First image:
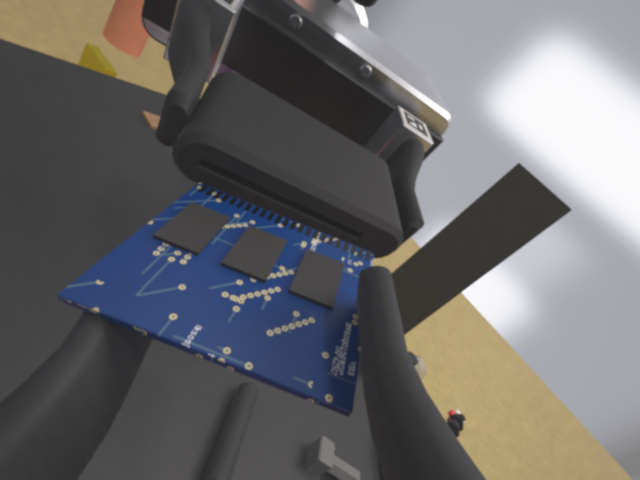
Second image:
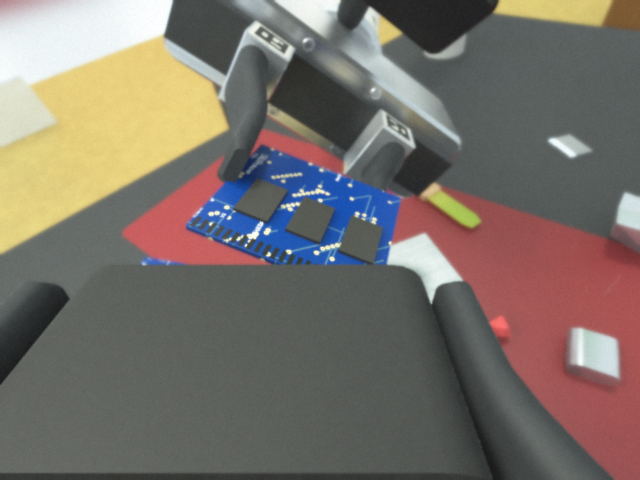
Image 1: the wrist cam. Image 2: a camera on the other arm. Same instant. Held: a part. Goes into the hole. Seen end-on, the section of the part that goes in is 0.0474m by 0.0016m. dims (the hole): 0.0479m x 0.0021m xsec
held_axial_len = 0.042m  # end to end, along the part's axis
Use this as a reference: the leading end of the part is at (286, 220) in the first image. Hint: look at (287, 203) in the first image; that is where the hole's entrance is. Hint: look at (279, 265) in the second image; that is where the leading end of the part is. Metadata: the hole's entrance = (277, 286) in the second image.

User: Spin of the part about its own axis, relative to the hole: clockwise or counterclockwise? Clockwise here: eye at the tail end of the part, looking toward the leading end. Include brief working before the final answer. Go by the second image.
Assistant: Across its leading end, its midline runs from (187, 228) to (375, 304)
Matched to the hole, that would run from (191, 246) to (381, 288)
So it's rolled about 15° counterclockwise
So: counterclockwise
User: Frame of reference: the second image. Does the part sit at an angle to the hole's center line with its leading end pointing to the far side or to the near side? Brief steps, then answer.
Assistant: Leading end at (279, 265)
30 mm back along its center line: (318, 193)
If it were straight, that would be at (289, 199)
The difference has a component of 12.9 px to the near side
At about 2.97 px/mm, that's 12.9 / 2.97 = 4.3 mm
Its tail end leans asin(4.3 / 30) = 8° that way, so its leading end points to the far side
So: far side
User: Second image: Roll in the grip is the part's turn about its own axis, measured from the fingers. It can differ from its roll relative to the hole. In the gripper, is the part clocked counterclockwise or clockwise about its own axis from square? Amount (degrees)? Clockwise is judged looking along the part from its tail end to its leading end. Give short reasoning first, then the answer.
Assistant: Across its leading end, its midline runs from (187, 228) to (375, 304)
Square in the fingers, that would run from (190, 206) to (359, 319)
So it's rolled about 19° clockwise
So: 19° clockwise
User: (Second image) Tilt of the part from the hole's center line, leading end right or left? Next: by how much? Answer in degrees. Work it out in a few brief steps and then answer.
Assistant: Leading end at (279, 265)
30 mm back along its center line: (318, 193)
If it were straight, that would be at (289, 199)
The difference has a component of 27.5 px right
At about 3.39 px/mm, that's 27.5 / 3.39 = 8.1 mm
Its tail end leans asin(8.1 / 30) = 16° that way, so its leading end points left
So: 16° left
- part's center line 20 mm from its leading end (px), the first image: (258, 267)
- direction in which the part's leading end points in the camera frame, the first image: [0.21, -0.53, 0.82]
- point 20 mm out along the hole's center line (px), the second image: (285, 231)
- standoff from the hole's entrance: 6.5 mm
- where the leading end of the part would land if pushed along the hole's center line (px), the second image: (276, 286)
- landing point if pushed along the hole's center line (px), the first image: (288, 203)
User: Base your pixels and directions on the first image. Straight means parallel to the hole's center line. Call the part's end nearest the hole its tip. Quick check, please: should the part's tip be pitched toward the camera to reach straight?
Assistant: Yes
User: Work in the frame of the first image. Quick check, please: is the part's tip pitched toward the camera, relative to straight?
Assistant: No
